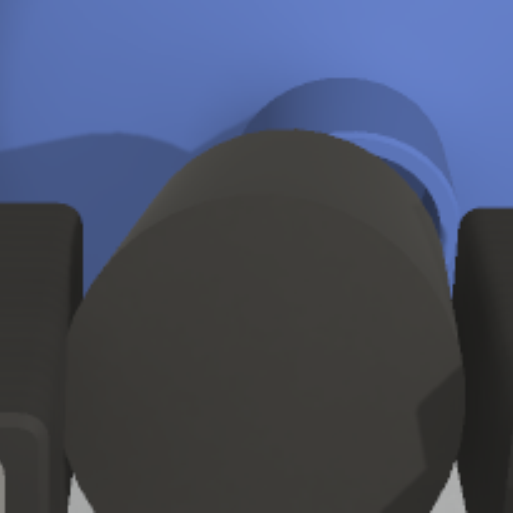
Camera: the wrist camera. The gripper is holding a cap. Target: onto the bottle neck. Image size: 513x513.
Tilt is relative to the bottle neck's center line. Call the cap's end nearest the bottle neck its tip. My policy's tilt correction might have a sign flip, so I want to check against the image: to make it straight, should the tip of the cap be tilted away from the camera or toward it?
The tip should be tilted toward the camera.
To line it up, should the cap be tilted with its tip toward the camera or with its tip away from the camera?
Tilt it 20° with its tip toward the camera.
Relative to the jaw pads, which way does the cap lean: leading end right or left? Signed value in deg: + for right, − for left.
+6
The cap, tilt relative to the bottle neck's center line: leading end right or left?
Right
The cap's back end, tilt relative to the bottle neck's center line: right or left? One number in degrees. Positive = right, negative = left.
-4
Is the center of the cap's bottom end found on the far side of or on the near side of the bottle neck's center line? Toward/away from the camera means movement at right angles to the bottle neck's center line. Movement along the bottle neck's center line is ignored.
Near side
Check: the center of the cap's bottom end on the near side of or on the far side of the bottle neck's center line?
Near side
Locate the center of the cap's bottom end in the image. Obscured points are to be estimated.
(287, 288)
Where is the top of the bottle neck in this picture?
(347, 236)
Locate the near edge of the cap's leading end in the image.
(275, 128)
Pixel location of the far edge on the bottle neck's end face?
(356, 333)
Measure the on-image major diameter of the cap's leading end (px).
320
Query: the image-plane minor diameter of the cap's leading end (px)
316
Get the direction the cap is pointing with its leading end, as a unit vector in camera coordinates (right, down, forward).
[0.01, -0.01, 1.00]
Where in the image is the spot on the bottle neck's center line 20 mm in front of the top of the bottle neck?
(368, 393)
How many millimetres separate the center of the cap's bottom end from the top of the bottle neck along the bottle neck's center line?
12.3 mm
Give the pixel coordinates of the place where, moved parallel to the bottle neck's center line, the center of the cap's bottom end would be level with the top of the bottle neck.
(281, 199)
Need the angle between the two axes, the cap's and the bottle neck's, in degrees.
20
